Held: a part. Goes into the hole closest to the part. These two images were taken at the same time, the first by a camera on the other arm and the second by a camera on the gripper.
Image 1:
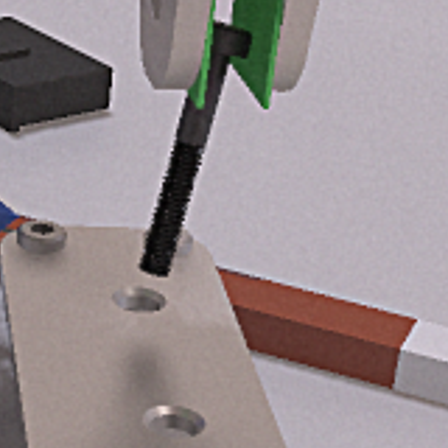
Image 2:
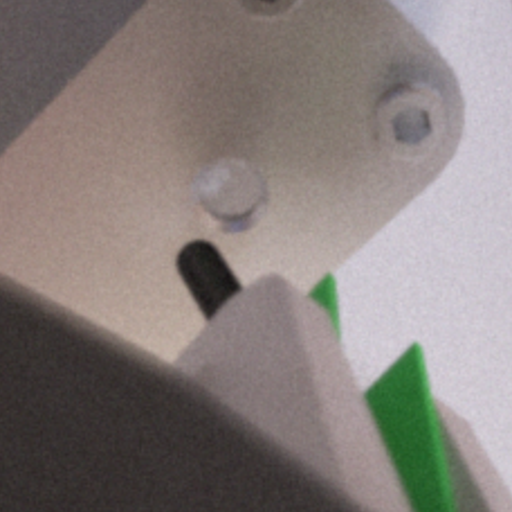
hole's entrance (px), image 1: [138, 299]
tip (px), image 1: [153, 272]
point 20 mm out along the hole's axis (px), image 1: [155, 149]
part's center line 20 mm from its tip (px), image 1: [198, 112]
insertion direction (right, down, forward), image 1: [-0.11, 0.90, 0.42]
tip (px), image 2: [197, 260]
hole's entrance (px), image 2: [229, 196]
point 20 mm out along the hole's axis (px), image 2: [221, 293]
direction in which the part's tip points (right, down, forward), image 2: [-0.28, -0.42, 0.86]
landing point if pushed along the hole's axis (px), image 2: [201, 233]
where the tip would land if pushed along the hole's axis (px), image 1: [148, 315]
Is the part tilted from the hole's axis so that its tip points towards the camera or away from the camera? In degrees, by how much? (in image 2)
2 degrees away
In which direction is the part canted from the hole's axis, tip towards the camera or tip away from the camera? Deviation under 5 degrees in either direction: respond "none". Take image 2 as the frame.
none
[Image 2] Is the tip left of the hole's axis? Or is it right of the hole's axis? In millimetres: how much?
2.1 mm left
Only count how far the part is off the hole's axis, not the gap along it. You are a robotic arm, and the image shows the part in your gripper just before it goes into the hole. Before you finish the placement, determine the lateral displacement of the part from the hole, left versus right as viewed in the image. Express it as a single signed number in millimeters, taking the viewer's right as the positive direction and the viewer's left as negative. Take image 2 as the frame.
-2.1 mm
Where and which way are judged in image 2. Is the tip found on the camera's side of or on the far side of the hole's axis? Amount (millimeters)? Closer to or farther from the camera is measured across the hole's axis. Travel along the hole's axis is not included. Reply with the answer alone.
3.7 mm to the far side
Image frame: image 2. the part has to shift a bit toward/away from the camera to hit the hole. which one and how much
toward, 3.7 mm
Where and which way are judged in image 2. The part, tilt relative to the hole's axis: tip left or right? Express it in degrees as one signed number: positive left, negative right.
+16
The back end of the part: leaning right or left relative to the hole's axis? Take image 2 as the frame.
right
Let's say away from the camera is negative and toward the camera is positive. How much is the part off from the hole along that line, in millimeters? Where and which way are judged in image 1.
+4.0 mm
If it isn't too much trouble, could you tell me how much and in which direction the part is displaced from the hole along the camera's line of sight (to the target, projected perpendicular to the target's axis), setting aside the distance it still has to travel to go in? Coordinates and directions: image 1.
4.0 mm toward the camera
